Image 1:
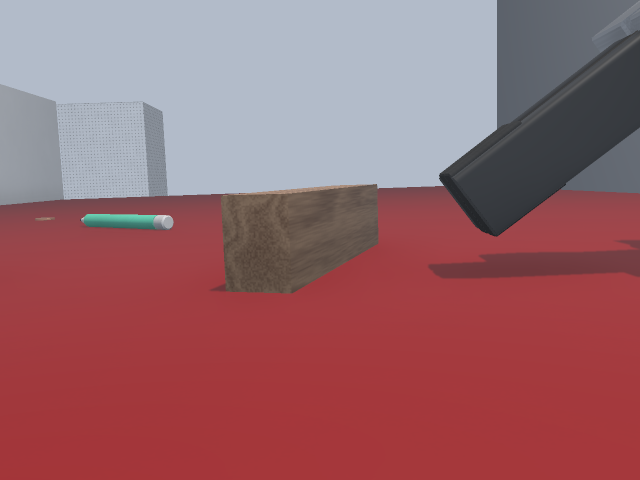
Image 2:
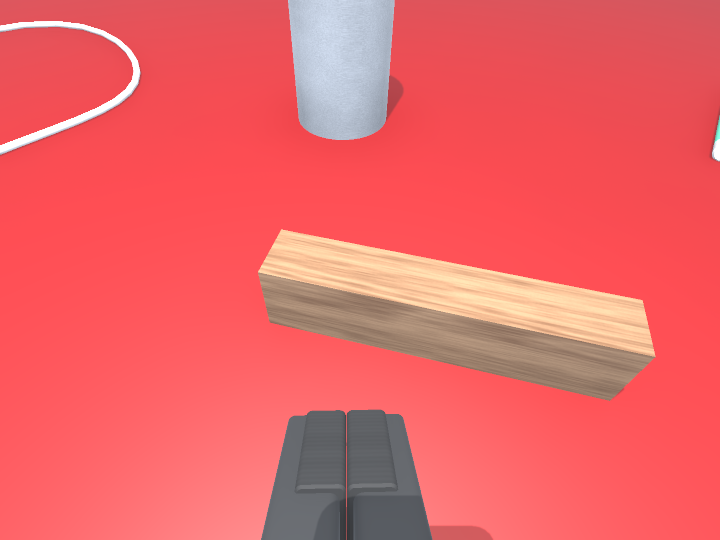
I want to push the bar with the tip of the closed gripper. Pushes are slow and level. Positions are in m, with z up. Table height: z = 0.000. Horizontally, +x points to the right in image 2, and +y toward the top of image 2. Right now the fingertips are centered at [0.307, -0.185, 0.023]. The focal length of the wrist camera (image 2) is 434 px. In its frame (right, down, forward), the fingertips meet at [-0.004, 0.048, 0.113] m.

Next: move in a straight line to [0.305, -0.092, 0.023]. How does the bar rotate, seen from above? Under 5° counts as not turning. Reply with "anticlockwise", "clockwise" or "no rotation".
clockwise
